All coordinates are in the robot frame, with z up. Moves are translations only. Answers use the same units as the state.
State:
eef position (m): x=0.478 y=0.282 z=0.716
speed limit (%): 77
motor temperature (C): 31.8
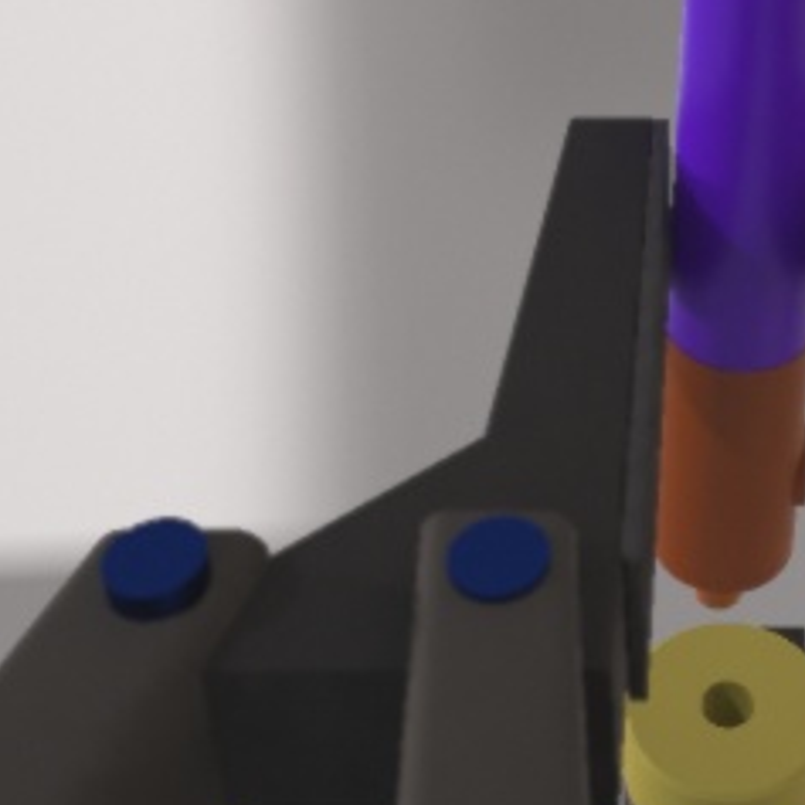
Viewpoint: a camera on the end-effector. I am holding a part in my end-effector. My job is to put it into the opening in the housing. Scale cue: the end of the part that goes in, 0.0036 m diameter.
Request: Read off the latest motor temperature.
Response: 31.8 C

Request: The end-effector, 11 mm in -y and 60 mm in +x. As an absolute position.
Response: x=0.538 y=0.271 z=0.716
